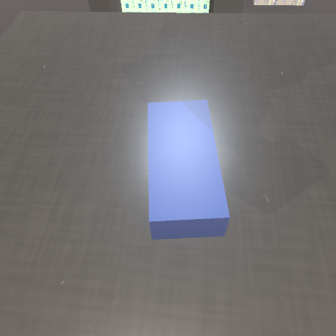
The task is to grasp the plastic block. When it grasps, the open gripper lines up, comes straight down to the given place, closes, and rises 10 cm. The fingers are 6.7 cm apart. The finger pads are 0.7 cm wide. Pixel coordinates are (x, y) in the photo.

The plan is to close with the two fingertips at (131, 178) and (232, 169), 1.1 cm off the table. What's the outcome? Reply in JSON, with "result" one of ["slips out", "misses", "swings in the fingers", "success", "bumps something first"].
{"result": "success"}
